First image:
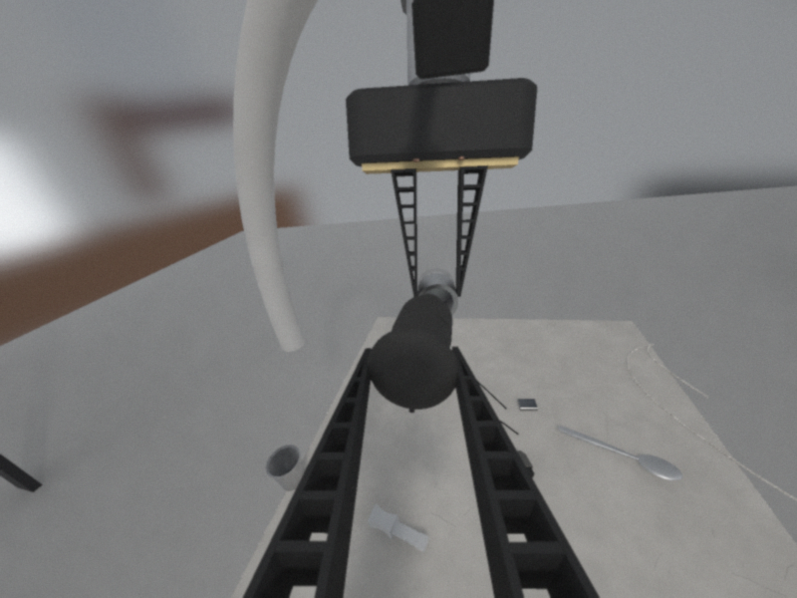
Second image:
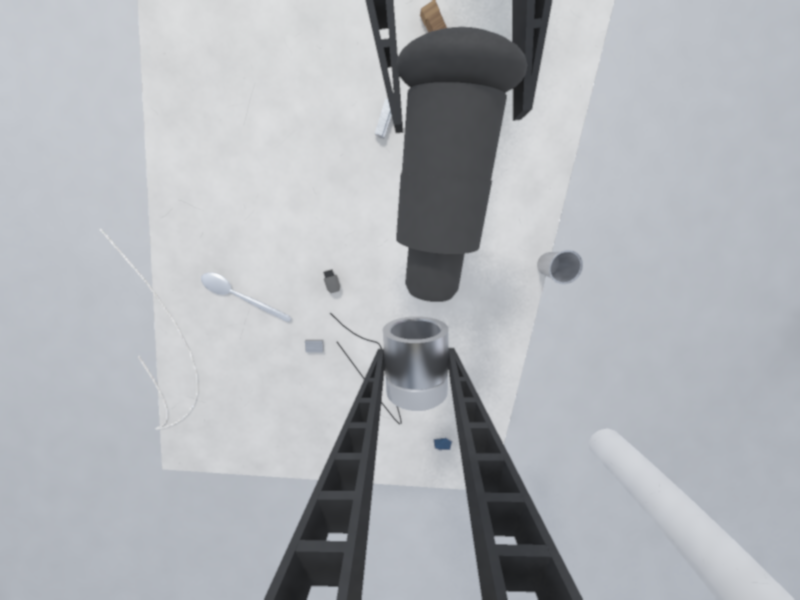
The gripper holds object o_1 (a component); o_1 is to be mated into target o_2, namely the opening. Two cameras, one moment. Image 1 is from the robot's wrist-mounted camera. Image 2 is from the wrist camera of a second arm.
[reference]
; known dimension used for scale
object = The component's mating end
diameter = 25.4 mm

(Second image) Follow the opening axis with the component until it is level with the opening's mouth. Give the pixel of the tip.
(430, 333)
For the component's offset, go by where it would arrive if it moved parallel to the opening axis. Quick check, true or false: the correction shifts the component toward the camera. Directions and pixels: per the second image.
False
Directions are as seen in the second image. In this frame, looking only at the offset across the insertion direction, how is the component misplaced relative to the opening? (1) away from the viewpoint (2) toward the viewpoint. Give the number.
2
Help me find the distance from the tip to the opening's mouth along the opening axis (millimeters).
21.2
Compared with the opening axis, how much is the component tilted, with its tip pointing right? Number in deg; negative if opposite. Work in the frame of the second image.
-7
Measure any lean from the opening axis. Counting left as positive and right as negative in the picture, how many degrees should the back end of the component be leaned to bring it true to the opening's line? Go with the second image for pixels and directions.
7°
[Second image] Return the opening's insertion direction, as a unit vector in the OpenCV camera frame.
[0.04, 0.95, 0.31]
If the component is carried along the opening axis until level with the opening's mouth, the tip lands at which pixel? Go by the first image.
(428, 295)
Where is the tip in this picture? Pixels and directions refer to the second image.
(430, 292)
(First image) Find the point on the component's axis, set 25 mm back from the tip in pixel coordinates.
(425, 320)
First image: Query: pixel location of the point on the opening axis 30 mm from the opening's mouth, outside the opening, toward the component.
(439, 321)
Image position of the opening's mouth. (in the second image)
(415, 328)
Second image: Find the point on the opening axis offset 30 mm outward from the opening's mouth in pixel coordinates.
(414, 271)
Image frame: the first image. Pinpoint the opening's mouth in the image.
(437, 302)
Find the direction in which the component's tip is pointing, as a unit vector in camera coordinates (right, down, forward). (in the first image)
[0.19, -0.33, 0.92]
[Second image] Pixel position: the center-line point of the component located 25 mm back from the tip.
(437, 240)
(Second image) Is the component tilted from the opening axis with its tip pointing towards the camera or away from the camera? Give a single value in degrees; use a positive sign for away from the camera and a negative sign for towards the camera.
6
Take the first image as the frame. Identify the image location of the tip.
(429, 307)
